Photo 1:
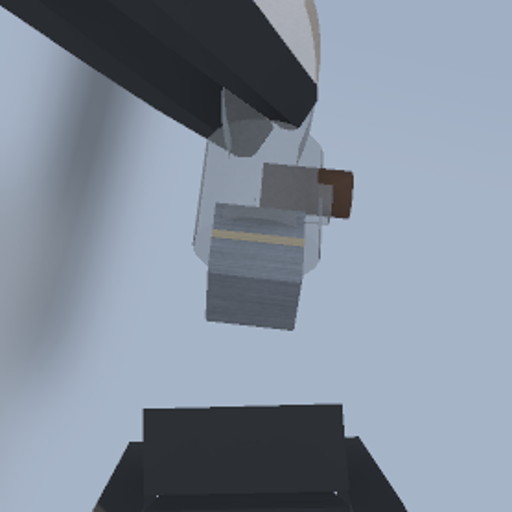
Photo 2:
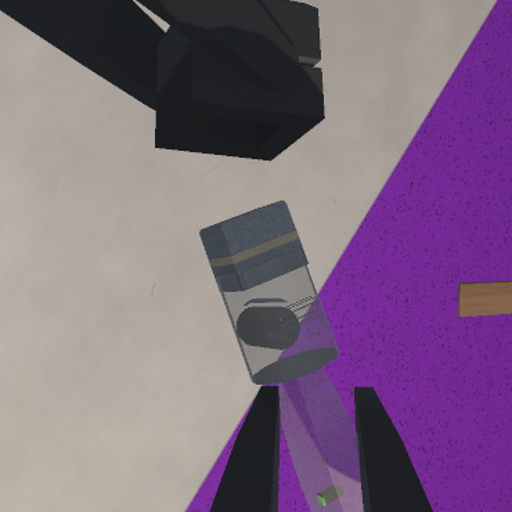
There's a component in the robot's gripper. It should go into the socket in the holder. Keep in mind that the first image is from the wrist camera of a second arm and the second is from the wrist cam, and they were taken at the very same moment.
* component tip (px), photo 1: (251, 302)
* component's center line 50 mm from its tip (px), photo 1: (271, 55)
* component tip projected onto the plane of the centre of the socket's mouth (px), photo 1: (258, 412)
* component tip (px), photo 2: (240, 215)
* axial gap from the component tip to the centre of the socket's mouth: 14.6 mm
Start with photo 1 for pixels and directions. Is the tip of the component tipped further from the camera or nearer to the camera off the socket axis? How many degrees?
nearer, 24°
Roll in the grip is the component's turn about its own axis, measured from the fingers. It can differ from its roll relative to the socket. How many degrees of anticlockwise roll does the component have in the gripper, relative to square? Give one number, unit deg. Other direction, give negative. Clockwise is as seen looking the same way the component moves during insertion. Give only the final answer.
-26
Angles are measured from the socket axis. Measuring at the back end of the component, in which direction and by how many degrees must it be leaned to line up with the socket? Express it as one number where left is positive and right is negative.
+7°
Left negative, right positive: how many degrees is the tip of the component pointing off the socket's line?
-7°
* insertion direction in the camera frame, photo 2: [-0.01, -0.92, 0.40]
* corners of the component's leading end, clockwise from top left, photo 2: (200, 229), (257, 208), (282, 200), (220, 223)
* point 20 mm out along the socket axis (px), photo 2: (237, 241)
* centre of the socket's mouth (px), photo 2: (235, 133)
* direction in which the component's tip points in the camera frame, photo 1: [-0.14, 0.71, -0.69]
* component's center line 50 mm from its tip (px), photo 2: (340, 493)
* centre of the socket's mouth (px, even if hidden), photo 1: (241, 412)
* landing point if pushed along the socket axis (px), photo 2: (239, 138)
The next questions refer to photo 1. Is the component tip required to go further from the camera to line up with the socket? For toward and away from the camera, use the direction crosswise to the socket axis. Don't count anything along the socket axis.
no
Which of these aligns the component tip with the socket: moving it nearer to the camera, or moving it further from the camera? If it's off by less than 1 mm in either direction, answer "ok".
nearer
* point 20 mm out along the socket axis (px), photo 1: (234, 262)
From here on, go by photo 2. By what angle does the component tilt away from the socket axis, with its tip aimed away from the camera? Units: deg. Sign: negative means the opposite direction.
-16
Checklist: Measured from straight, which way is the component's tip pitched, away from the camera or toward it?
The tip is pitched 16° toward the camera.
